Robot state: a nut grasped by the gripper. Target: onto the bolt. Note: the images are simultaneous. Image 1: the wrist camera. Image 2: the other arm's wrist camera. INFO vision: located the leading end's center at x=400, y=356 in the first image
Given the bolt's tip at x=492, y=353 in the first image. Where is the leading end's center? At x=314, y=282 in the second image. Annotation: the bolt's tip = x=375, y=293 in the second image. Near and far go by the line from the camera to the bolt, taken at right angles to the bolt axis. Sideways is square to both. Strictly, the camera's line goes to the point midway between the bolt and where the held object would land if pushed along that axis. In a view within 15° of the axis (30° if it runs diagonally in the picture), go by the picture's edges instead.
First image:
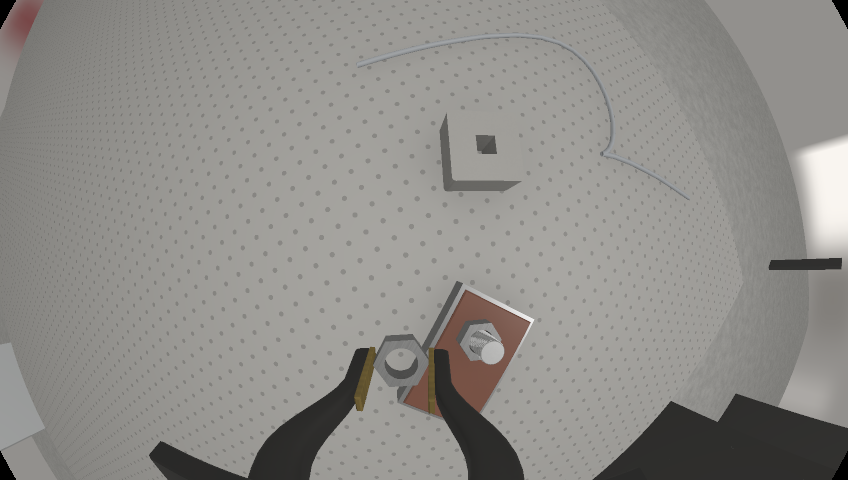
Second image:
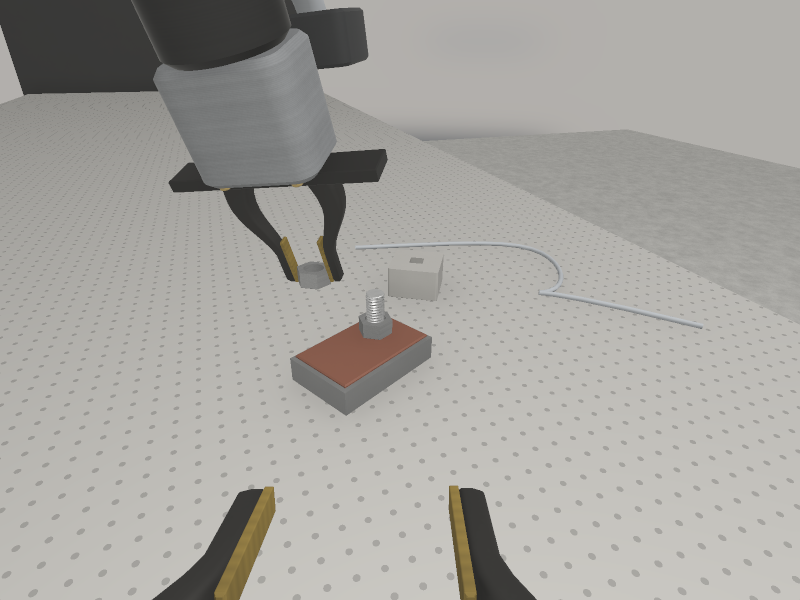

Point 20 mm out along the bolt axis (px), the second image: x=374, y=257
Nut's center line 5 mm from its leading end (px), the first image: x=401, y=360
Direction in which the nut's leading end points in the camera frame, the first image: [-0.11, 0.08, 0.99]
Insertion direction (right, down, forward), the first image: [-0.11, 0.06, 0.99]
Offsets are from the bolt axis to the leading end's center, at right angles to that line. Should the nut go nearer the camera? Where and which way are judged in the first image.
No
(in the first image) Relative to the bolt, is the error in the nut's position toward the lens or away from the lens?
Toward the lens
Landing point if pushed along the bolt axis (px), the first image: x=400, y=355
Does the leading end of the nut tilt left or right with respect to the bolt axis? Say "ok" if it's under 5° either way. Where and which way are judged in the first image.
ok
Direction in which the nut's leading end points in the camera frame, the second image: [-0.02, 0.89, 0.46]
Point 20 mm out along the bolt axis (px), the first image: x=513, y=372
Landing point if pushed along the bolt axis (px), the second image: x=314, y=284
